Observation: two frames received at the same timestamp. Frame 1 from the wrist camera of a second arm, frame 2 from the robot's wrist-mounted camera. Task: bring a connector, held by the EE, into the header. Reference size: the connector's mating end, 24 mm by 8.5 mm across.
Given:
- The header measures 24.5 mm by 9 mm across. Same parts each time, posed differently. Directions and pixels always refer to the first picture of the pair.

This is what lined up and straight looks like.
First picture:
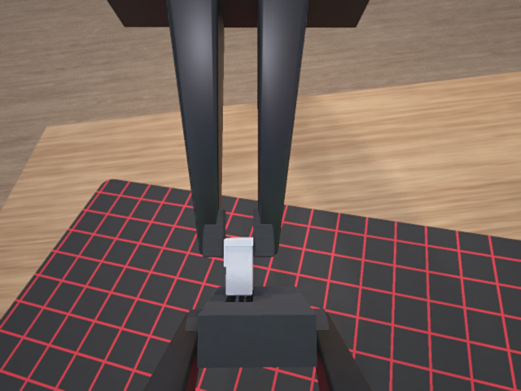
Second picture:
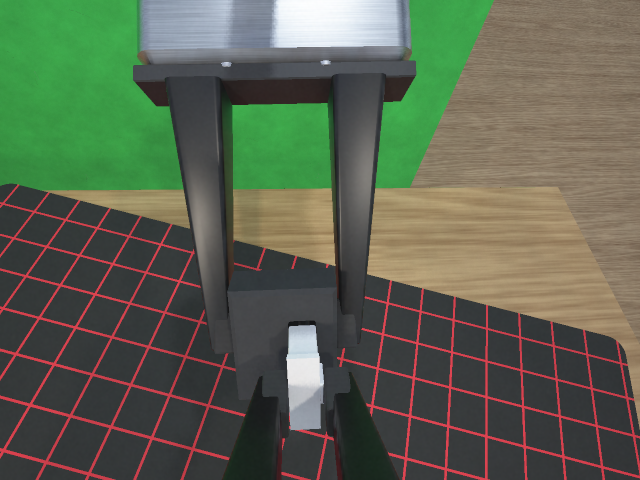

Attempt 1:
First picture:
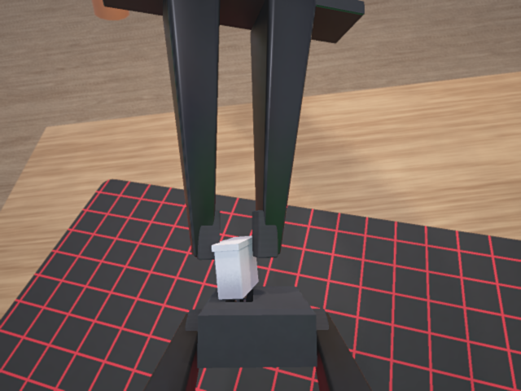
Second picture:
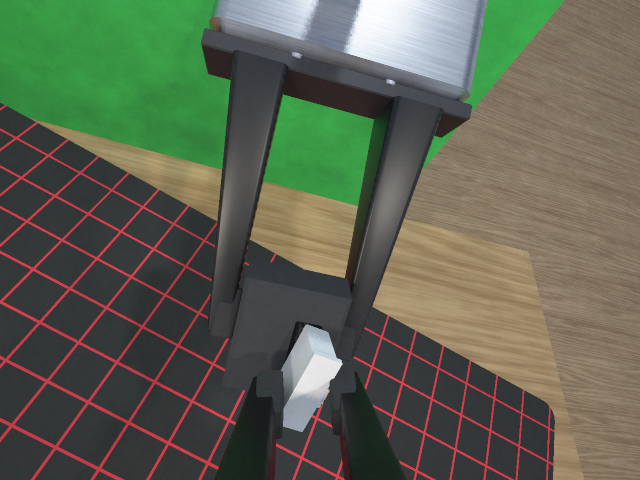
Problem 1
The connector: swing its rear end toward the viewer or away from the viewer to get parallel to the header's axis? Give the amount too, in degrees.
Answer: 3° away
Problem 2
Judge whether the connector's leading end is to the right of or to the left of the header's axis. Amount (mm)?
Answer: 0.2 mm left
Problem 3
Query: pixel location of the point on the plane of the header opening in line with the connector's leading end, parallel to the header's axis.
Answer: (240, 294)

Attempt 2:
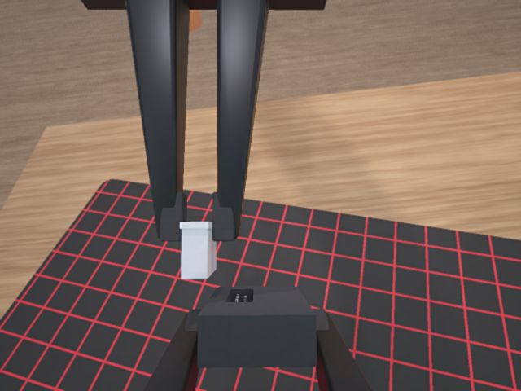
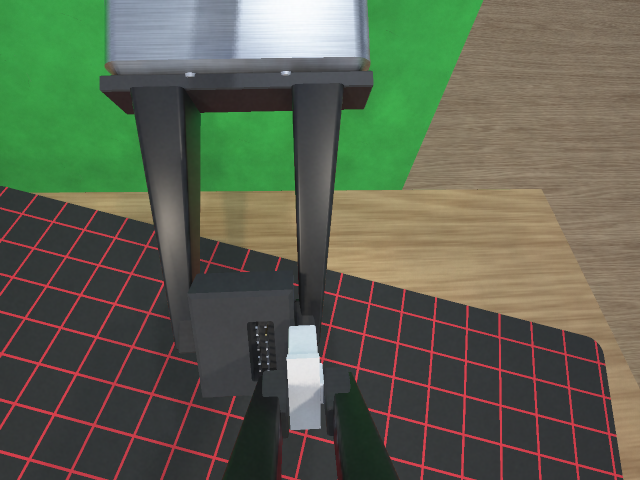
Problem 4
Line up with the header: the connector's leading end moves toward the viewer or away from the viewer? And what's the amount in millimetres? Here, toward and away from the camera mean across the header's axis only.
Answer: 1.7 mm away
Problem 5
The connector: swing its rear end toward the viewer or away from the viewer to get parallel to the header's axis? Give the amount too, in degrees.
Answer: 0°
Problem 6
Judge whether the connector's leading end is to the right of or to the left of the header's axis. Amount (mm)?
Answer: 14.2 mm left
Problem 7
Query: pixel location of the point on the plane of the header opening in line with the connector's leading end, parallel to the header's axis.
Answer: (199, 296)

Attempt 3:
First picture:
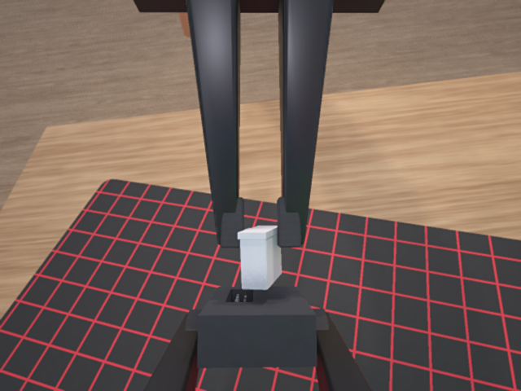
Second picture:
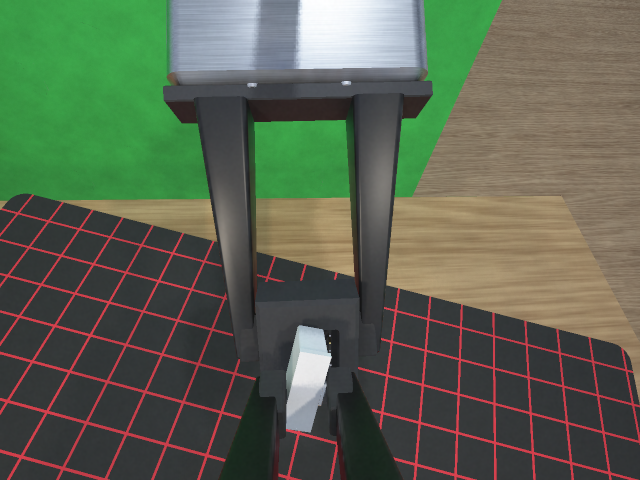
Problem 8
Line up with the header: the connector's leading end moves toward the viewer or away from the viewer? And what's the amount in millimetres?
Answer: 5.2 mm away
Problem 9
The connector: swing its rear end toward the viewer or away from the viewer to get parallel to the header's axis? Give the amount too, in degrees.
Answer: 5° away
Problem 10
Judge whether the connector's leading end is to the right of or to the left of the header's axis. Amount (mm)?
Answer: 7.9 mm right
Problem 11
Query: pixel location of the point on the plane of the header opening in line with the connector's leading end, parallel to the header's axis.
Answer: (263, 297)
